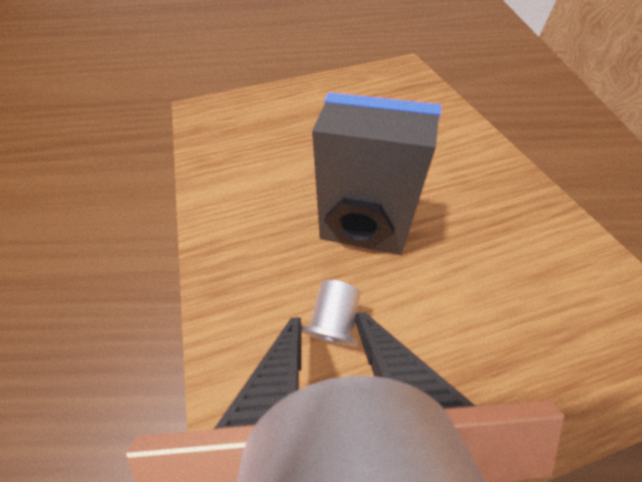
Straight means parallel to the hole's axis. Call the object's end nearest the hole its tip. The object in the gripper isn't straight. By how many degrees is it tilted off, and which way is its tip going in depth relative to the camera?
11°, tip toward the camera

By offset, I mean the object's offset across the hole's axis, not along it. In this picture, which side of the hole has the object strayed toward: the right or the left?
It has strayed toward the left.

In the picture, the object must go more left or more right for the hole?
More right

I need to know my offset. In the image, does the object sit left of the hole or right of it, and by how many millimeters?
Left of it, 1.1 mm
